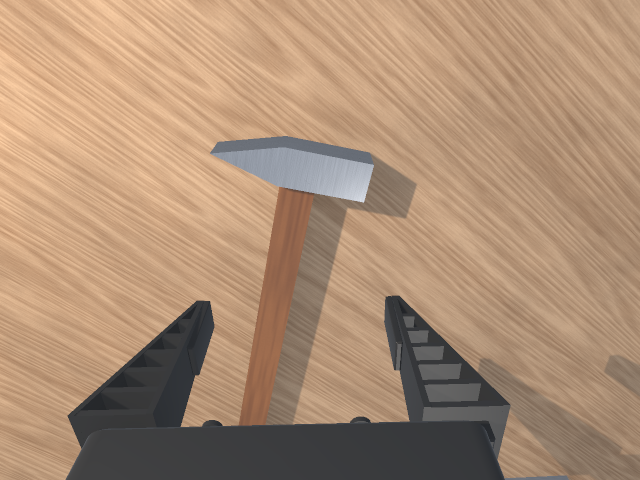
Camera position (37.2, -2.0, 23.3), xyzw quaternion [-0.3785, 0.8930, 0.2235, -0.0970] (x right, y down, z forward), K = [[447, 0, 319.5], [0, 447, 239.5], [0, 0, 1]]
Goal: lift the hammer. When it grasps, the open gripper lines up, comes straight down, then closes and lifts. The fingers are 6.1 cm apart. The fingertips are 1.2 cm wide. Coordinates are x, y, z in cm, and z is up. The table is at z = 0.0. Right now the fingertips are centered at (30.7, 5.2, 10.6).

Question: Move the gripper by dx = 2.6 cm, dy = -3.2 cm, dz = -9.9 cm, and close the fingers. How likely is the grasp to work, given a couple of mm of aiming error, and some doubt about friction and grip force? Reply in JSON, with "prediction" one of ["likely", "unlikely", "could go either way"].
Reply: {"prediction": "unlikely"}

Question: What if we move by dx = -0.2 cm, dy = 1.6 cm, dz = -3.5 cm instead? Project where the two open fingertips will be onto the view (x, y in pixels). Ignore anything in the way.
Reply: (210, 286) and (349, 282)
